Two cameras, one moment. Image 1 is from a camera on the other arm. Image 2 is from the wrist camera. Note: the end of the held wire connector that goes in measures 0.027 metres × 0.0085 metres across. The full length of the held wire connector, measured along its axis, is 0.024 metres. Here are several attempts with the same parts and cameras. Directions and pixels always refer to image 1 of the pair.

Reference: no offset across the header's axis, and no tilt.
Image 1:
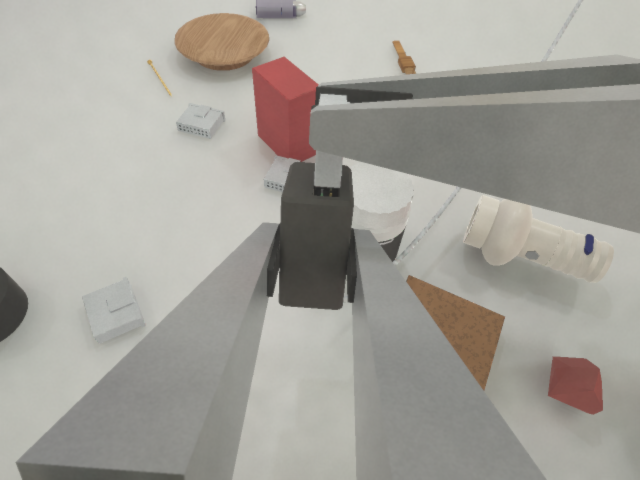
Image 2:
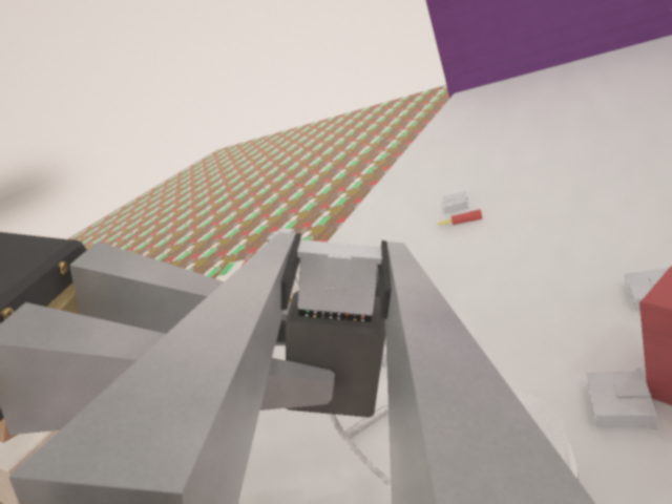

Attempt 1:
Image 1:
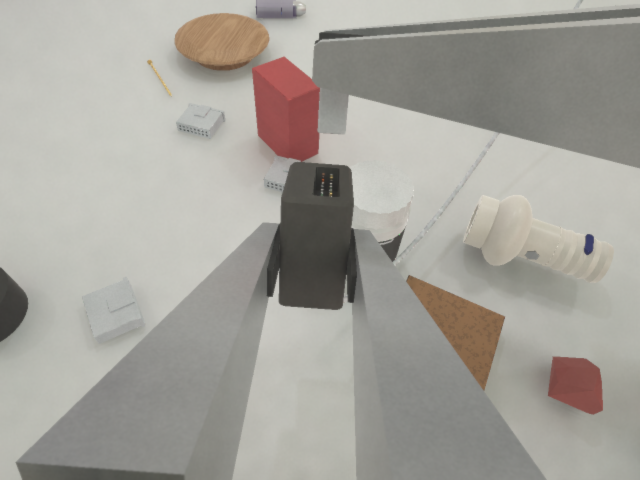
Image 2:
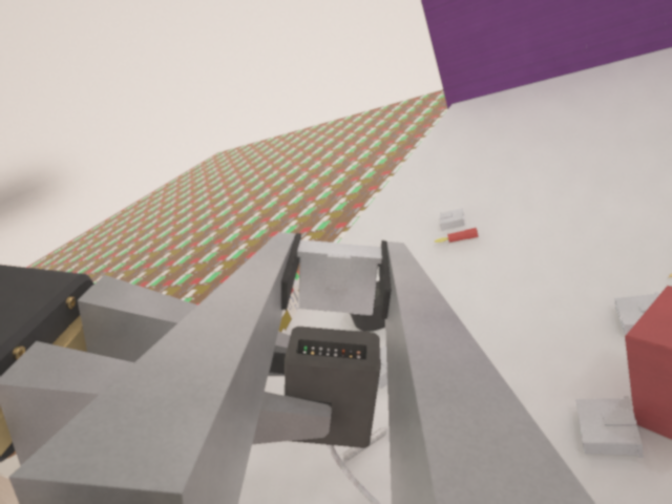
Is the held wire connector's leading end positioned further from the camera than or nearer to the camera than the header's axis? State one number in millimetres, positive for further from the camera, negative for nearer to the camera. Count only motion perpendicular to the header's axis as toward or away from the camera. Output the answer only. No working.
0.0

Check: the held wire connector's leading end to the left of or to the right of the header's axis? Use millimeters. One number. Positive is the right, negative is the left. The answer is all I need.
0.1

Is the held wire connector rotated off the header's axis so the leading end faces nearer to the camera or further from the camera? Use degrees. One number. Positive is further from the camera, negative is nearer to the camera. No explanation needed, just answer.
0
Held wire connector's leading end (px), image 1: (332, 122)
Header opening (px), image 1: (327, 180)
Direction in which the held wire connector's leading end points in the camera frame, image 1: [-0.06, 0.87, 0.49]

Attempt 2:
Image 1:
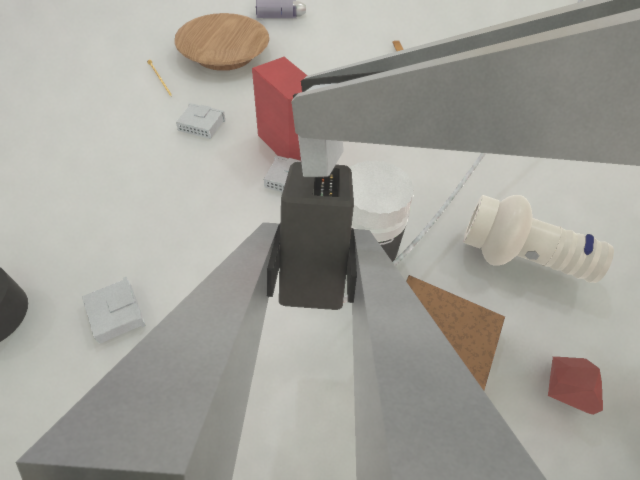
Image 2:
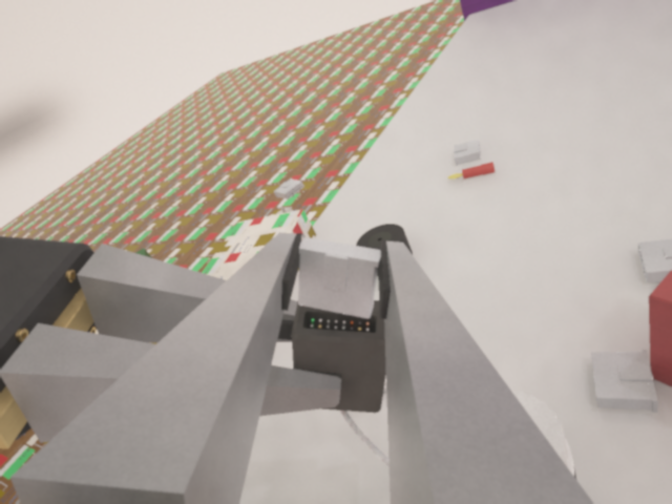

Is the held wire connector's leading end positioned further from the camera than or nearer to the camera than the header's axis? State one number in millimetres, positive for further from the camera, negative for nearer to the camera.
-1.9

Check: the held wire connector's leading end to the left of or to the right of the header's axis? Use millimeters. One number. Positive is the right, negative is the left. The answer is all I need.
-1.3

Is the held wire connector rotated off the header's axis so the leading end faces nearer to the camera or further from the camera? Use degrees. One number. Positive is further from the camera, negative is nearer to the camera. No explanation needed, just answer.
-2
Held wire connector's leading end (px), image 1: (324, 163)
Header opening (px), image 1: (327, 180)
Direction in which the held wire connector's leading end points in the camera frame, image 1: [0.10, 0.89, 0.45]

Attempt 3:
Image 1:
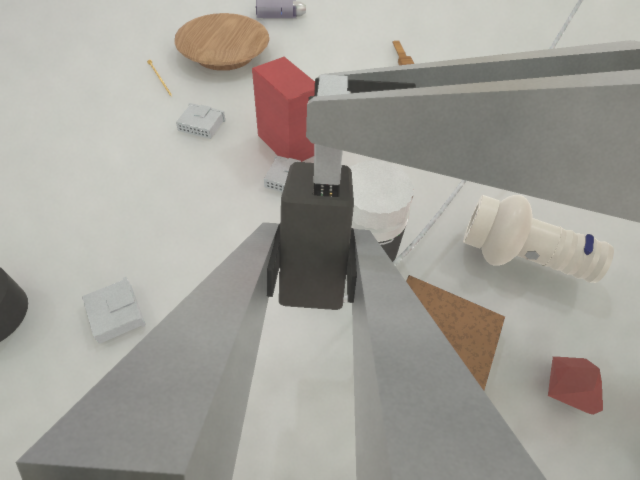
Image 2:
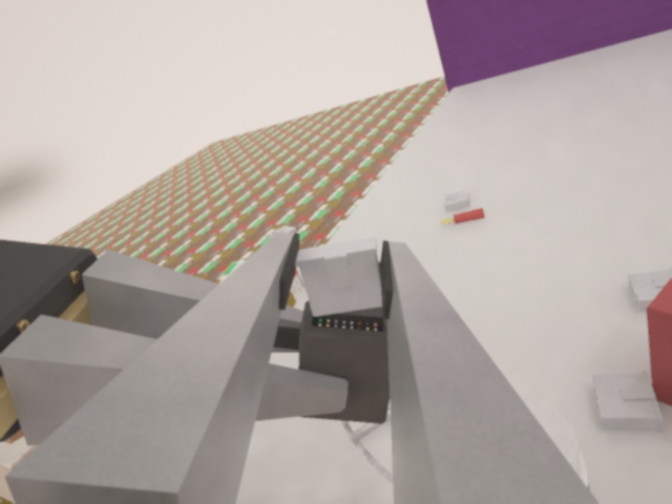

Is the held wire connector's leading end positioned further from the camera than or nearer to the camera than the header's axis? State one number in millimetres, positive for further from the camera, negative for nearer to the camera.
0.0

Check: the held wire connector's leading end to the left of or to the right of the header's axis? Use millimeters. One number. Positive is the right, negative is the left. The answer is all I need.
-0.1

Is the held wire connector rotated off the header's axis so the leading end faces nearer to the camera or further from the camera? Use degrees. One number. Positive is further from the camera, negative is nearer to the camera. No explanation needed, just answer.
16
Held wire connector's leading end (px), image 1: (328, 160)
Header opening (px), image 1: (327, 180)
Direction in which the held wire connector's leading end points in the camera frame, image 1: [-0.03, 0.70, 0.71]

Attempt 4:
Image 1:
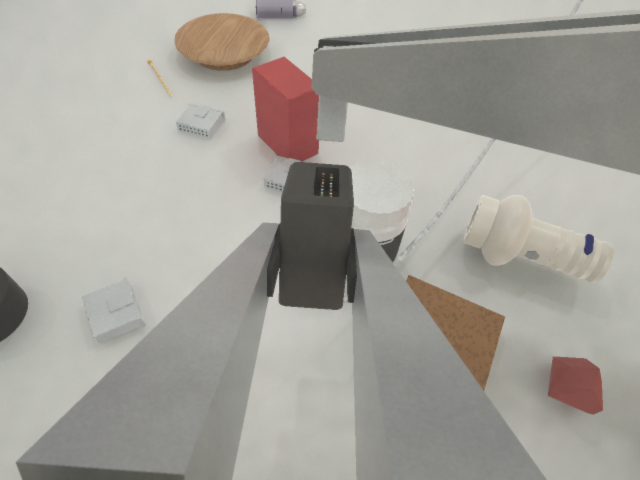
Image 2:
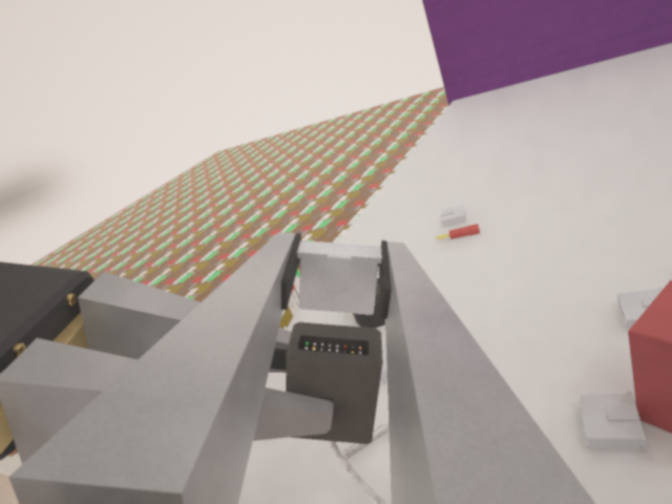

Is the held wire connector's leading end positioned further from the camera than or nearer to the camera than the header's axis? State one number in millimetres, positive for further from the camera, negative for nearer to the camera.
0.0

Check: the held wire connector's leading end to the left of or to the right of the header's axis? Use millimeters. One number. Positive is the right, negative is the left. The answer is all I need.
-0.1

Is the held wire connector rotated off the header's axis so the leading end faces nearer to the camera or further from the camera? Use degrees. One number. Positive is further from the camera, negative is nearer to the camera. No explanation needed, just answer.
1
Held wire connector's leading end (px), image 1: (330, 129)
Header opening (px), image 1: (327, 180)
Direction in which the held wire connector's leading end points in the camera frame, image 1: [-0.06, 0.87, 0.50]
